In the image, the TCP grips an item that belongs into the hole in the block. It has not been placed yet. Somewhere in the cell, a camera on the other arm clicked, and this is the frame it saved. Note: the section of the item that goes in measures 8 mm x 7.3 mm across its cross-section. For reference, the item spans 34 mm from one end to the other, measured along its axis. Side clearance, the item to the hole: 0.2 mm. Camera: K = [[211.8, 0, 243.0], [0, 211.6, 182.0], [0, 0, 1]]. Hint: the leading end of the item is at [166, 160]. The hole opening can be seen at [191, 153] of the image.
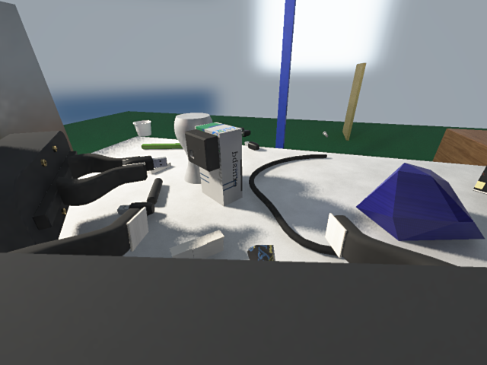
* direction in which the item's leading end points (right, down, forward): [0.88, -0.19, 0.44]
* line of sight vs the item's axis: 82 degrees
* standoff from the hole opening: 28 mm
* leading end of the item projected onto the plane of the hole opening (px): [192, 153]
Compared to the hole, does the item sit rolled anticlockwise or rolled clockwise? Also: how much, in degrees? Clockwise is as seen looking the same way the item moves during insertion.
Unclear from this view: probably between 35 degrees clockwise and 18 degrees anticlockwise. I'd look again from closer, or from another side.
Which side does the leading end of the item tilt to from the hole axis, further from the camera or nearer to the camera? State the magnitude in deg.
Unclear from this view: probably between 24 degrees nearer and 5 degrees further. A closer look or another angle would help.
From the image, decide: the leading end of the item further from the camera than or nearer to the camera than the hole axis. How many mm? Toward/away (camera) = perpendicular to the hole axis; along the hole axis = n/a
Can't tell exactly from this view: somewhere between 7 mm nearer and 3 mm further. A closer look or another angle would help.
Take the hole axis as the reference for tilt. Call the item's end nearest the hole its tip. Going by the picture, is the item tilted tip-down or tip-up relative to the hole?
tip-down
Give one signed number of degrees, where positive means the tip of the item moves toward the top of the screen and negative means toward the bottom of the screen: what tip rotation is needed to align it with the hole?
8
